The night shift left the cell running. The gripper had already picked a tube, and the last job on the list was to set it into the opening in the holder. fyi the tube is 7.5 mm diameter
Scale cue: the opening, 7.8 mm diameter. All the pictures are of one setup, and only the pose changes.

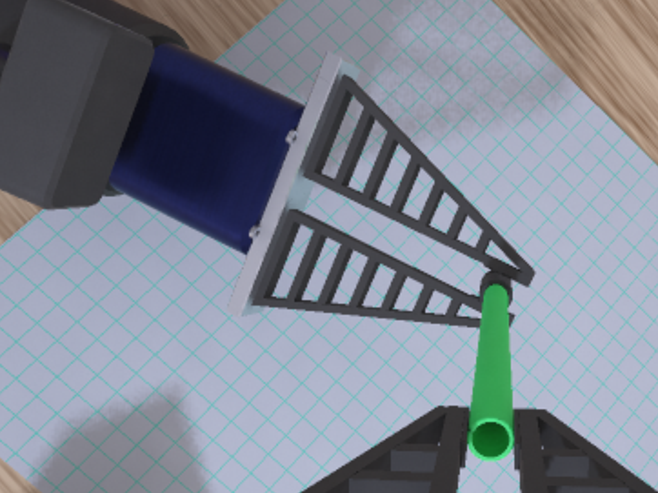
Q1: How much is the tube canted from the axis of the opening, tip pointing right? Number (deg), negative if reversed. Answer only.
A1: 0
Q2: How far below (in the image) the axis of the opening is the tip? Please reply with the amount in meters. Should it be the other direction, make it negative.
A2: 0.0000
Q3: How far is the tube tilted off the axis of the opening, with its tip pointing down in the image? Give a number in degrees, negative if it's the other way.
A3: 0
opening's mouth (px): x=495, y=296
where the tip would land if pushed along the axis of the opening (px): x=495, y=296
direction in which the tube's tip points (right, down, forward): [0.00, -0.21, 0.98]
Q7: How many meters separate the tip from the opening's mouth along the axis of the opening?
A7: Unclear when looking along the axis: roughly 0.0000 to 0.0150 m. A side view would help.

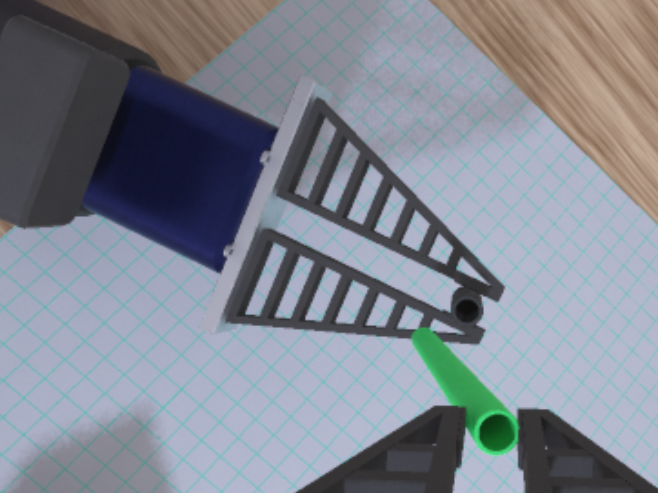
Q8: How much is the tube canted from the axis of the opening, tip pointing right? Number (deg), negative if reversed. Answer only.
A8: -8
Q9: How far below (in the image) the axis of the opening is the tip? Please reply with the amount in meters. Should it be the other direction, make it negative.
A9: 0.0073
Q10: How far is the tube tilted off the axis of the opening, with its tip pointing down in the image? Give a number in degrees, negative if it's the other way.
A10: 5
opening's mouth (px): x=467, y=310
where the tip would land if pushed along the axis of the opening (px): x=424, y=333
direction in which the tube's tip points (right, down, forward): [-0.19, -0.09, 0.98]
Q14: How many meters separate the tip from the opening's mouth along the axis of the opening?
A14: Unclear when looking along the axis: roughly 0.0000 to 0.0240 m. A side view would help.

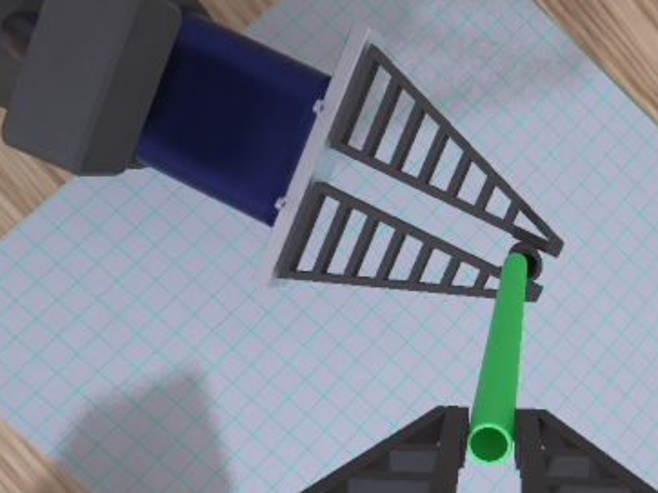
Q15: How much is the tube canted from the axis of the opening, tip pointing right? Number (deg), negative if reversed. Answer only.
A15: 3
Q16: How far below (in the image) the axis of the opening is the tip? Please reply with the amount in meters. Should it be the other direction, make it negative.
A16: -0.0006
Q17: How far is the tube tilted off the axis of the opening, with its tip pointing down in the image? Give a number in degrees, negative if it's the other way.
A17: -5
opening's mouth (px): x=525, y=266
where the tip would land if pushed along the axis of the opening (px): x=515, y=264
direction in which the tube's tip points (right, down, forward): [0.05, -0.29, 0.96]
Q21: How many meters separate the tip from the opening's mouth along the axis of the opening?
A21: Unclear when looking along the axis: roughly 0.0000 to 0.0150 m. A side view would help.

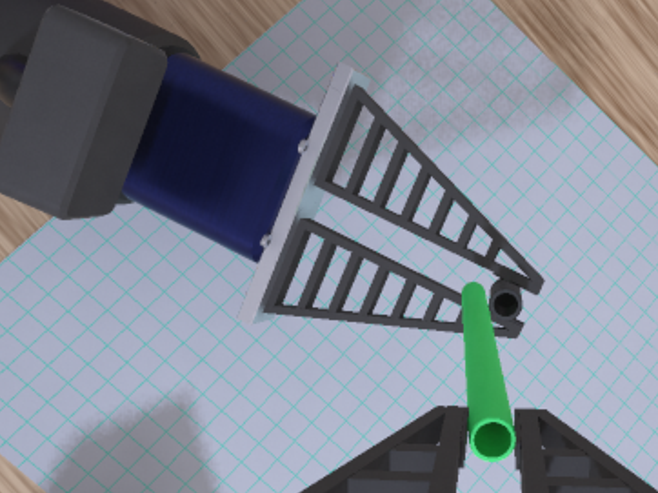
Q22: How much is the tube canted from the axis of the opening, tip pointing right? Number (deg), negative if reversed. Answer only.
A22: -3
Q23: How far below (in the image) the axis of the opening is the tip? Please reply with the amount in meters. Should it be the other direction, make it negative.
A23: -0.0040
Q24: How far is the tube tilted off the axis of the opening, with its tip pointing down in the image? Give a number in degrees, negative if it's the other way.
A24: 0
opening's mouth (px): x=505, y=304
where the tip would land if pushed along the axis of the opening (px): x=473, y=292
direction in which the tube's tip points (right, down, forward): [-0.06, -0.21, 0.97]
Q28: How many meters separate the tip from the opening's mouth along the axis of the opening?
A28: Unclear when looking along the axis: roughly 0.0000 to 0.0170 m. A side view would help.
